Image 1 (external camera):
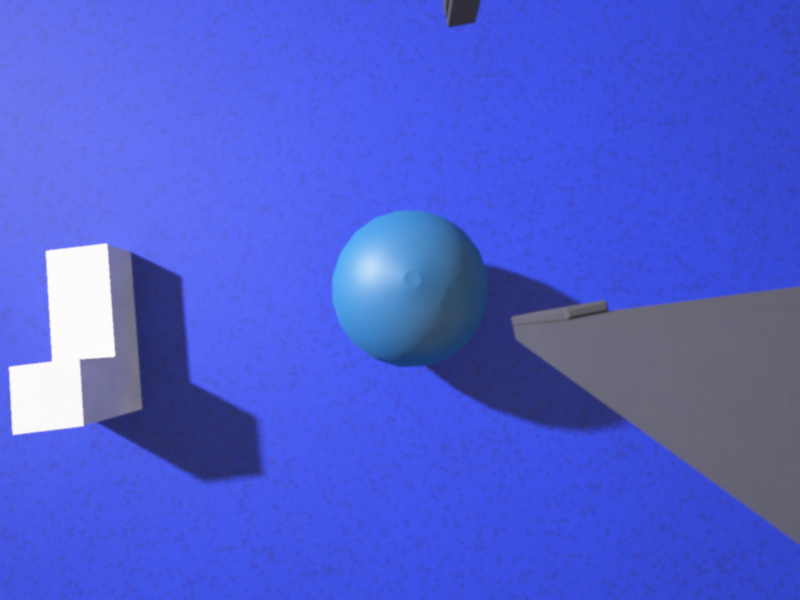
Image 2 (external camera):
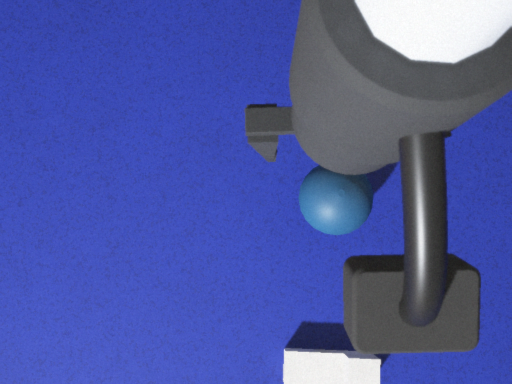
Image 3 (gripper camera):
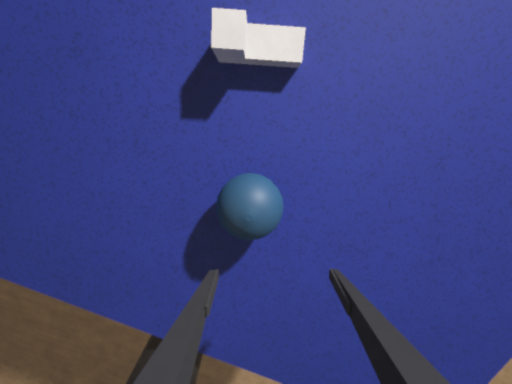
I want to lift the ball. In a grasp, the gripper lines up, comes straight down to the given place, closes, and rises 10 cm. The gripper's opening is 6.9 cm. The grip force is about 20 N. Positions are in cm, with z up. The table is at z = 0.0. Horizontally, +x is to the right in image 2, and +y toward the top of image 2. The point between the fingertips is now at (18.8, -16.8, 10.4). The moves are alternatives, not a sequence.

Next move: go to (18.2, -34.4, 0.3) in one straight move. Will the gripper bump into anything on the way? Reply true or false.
true

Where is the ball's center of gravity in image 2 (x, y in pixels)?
(335, 198)

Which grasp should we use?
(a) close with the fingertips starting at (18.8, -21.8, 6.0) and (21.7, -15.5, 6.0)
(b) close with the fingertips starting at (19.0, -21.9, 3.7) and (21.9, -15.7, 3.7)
(b)

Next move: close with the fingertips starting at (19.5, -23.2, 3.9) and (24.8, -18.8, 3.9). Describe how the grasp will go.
It slips out as the fingers close.

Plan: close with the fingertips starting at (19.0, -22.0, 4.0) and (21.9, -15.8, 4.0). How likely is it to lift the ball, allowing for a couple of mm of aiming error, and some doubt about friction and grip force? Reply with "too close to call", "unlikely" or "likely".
too close to call
